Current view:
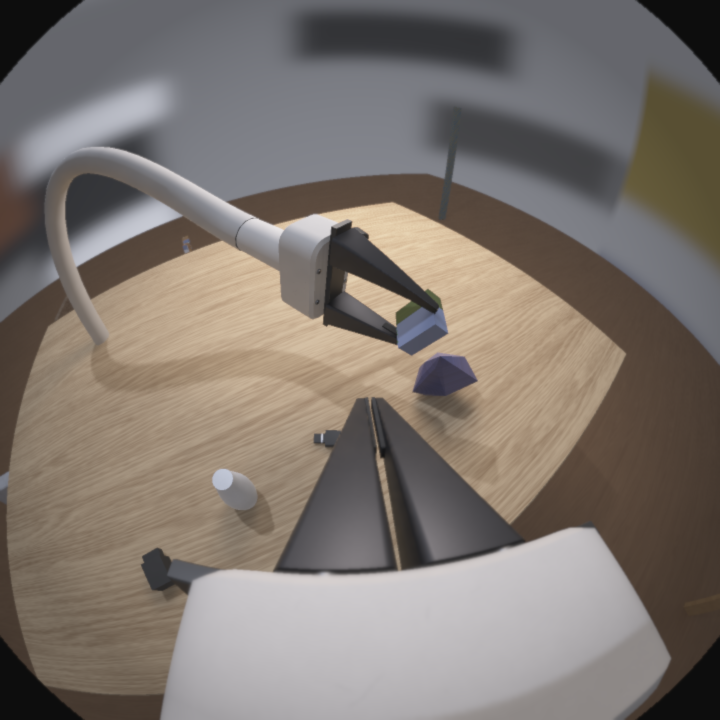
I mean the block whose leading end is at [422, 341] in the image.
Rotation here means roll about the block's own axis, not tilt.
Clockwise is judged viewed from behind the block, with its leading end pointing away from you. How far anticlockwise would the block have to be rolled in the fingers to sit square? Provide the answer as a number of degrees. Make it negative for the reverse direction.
-30.4

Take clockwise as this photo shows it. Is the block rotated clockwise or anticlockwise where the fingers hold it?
clockwise

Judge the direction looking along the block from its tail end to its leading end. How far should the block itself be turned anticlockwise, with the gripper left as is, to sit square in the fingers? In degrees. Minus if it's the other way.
-30.4
